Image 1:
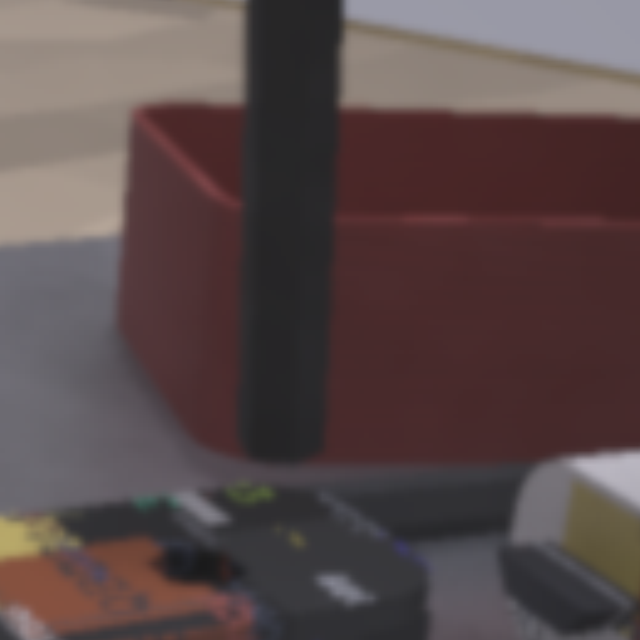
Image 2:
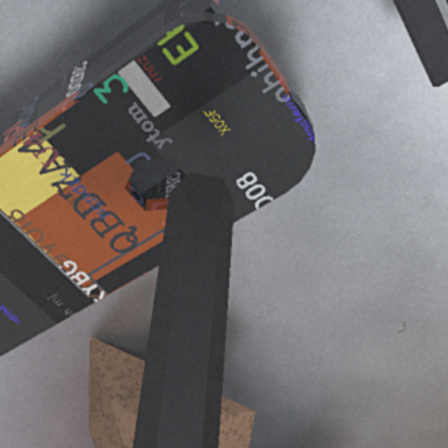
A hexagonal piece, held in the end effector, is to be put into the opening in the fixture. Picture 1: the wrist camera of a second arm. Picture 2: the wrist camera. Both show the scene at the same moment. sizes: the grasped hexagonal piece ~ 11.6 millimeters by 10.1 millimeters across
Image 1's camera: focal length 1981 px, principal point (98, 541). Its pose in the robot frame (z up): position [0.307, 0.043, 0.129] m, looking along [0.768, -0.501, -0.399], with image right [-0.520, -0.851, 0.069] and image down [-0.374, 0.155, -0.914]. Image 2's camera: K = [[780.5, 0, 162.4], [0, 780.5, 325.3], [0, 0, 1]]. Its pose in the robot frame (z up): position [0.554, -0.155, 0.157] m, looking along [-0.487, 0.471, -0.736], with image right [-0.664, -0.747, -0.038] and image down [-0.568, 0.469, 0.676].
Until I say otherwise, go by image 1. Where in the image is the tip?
(280, 445)

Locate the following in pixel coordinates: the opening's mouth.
(197, 567)

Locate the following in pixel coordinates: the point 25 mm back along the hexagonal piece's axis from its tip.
(286, 264)

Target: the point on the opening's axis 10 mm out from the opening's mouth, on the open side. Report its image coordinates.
(204, 495)

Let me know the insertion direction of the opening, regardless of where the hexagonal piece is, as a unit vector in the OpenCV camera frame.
[-0.07, 0.91, 0.40]

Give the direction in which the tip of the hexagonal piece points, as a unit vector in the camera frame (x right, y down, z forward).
[0.02, 0.86, 0.51]

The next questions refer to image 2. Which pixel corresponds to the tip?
(202, 197)

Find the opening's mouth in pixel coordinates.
(158, 185)

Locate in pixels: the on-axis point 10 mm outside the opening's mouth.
(155, 214)

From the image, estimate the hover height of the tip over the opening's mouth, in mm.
15

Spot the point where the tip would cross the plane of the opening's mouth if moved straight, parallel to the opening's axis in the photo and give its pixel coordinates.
(202, 153)

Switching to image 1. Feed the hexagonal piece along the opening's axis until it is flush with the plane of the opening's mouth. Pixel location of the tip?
(268, 553)

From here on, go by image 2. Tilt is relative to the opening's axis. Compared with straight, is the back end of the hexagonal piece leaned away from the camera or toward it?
Away from the camera

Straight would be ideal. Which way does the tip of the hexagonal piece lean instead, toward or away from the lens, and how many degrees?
Toward the lens, 8.0°

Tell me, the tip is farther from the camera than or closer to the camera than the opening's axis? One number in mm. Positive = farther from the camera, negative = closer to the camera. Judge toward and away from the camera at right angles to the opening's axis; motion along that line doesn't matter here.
-8

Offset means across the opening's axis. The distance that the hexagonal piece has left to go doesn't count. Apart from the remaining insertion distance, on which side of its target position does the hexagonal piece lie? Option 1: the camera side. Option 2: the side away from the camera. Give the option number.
1

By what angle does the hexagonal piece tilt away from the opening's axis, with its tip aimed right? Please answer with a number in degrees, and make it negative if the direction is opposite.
3.5

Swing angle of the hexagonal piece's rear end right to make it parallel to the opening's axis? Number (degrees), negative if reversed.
3.5

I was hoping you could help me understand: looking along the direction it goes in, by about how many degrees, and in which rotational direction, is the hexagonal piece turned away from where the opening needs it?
14.3° clockwise

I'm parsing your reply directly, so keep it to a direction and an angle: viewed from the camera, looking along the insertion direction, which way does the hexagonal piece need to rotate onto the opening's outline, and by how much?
counterclockwise 14.3°

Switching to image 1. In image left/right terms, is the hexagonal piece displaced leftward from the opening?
No

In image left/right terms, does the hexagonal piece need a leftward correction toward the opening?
Yes

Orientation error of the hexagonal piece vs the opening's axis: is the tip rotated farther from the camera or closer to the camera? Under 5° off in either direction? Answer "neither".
farther

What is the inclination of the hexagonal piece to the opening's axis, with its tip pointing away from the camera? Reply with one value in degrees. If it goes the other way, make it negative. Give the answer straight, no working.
7.6
